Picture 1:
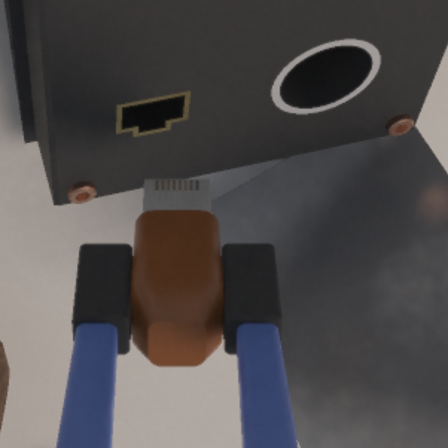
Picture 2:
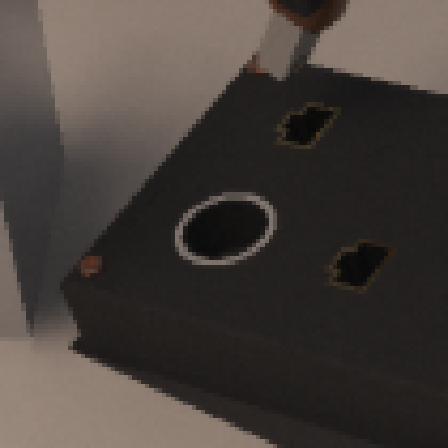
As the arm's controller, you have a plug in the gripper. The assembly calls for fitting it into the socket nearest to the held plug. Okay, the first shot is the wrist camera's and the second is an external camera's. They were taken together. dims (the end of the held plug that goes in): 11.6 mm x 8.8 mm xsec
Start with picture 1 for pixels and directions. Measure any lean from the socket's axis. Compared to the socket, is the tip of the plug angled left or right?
Right.

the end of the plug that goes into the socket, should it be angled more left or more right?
left

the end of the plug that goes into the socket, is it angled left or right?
right

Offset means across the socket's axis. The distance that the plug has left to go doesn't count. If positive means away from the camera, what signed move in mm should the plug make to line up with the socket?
-2.2 mm

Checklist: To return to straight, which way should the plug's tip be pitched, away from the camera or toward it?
The tip should be pitched 29.0° toward the camera.

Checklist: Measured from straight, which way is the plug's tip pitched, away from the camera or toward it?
The tip is pitched 29.0° away from the camera.
